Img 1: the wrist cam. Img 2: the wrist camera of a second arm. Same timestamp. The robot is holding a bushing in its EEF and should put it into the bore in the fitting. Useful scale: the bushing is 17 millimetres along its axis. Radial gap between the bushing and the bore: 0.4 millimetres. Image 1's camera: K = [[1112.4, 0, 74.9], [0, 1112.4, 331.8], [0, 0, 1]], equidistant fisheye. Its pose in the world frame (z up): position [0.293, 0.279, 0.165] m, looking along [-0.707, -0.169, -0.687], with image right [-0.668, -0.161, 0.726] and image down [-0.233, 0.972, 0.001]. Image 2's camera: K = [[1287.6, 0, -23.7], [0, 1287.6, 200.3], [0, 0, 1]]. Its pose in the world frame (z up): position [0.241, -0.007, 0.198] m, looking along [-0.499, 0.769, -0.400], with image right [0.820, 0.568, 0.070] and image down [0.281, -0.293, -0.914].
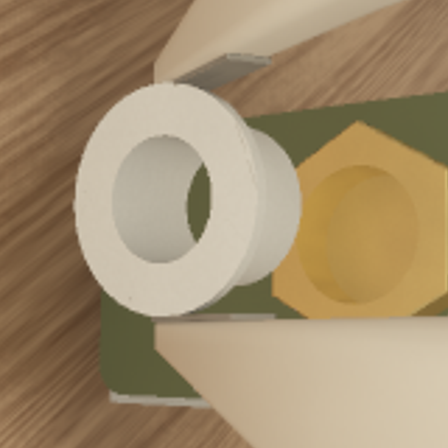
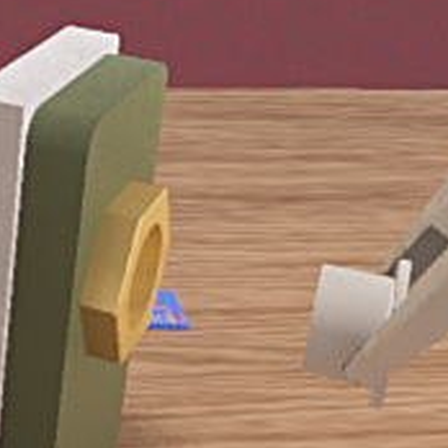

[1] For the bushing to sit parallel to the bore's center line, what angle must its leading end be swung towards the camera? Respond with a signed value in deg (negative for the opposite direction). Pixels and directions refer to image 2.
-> -4

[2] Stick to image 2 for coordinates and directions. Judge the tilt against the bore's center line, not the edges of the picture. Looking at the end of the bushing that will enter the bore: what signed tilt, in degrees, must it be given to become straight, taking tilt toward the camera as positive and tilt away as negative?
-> -4°

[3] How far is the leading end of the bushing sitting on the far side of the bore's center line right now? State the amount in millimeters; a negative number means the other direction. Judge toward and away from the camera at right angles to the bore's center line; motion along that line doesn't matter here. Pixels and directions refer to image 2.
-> 0

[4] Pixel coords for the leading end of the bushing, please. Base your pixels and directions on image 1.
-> [233, 206]

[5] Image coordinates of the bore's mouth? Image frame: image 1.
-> [355, 234]

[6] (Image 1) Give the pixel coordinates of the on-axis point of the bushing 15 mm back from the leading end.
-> [167, 199]

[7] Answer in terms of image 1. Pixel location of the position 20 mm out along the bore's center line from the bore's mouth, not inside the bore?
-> [293, 219]

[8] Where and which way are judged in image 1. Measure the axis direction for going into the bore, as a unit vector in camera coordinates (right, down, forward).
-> [0.69, 0.05, 0.73]

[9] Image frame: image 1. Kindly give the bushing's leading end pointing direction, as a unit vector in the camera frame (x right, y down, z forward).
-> [0.69, -0.03, 0.72]

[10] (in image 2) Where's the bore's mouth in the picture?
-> [145, 276]

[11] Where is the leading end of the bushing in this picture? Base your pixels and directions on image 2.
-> [312, 317]

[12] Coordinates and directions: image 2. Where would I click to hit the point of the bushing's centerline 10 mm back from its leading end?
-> [361, 328]

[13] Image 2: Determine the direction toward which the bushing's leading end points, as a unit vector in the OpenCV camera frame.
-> [-0.94, -0.20, 0.28]

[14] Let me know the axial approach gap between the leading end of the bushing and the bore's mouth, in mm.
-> 36 mm

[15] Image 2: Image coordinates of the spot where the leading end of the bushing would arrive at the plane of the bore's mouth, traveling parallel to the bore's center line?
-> [145, 275]

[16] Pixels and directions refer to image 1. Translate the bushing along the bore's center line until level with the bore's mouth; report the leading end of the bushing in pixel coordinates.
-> [356, 235]

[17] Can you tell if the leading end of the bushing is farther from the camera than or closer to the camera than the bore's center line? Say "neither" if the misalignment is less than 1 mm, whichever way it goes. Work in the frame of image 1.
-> neither
